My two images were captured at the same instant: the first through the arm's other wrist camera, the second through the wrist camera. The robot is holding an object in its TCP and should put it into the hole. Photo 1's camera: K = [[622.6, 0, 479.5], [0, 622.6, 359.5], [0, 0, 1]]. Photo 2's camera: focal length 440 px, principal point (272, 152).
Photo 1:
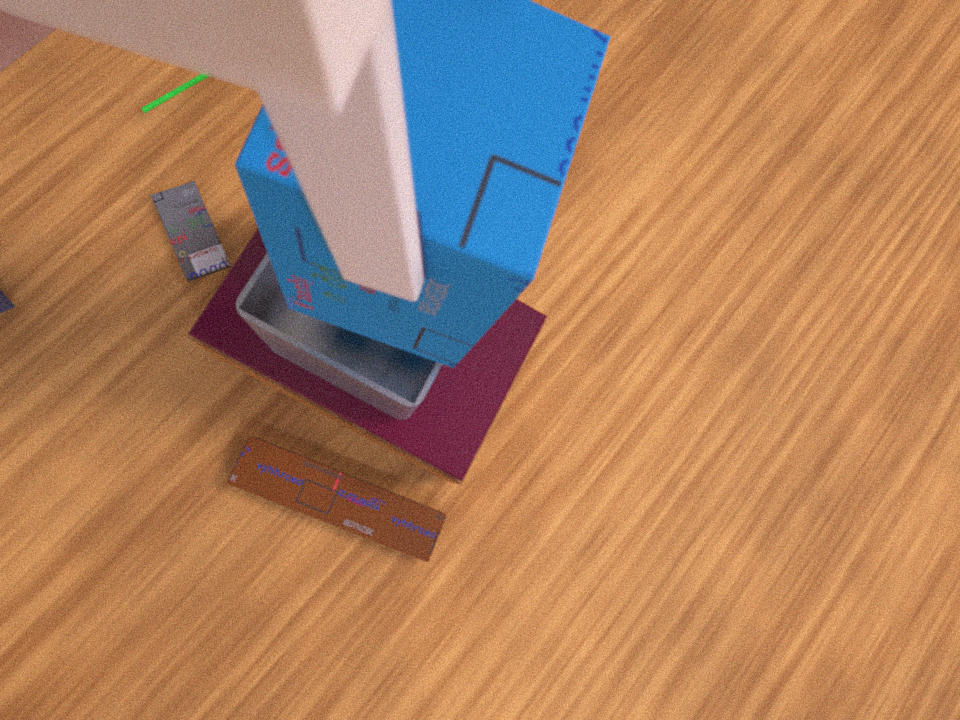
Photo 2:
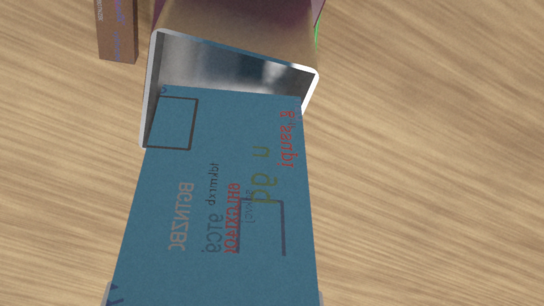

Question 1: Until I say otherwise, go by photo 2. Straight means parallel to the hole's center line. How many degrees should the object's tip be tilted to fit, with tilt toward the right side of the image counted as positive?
2°
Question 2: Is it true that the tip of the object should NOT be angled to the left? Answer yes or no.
yes
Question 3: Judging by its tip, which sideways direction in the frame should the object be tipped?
Right
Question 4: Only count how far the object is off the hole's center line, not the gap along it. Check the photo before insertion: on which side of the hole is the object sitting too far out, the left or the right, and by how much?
The right, 4 mm
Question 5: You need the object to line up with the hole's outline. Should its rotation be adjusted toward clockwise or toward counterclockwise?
It should be adjusted toward clockwise.
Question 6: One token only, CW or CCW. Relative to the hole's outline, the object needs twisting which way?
CW
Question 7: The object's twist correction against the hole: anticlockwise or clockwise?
The twist correction is clockwise.
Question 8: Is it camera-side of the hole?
No.
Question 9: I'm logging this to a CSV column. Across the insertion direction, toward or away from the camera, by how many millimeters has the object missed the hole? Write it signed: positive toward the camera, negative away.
-5
